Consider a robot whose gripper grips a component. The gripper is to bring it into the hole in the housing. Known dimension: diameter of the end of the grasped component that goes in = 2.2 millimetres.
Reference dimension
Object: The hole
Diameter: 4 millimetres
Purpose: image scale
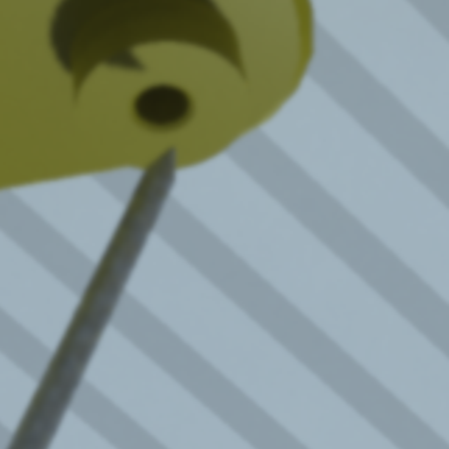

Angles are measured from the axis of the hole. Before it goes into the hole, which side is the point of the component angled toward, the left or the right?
It's angled toward the right.
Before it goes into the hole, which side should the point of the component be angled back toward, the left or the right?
It should be angled back toward the left.
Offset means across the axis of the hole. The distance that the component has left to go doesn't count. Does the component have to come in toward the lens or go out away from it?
out
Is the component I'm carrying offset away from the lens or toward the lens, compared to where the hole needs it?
It's offset toward the lens.
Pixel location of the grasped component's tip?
(173,148)
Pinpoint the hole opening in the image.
(162,108)
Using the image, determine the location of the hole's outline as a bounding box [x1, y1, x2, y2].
[134, 87, 190, 128]
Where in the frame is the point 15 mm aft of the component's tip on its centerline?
(110,276)
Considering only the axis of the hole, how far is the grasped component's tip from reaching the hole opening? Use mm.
6.2 mm
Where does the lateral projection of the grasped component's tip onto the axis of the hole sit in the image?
(170,161)
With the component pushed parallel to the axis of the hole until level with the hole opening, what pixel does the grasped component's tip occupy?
(164,95)
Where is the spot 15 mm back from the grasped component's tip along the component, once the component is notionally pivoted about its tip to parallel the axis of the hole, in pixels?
(196,292)
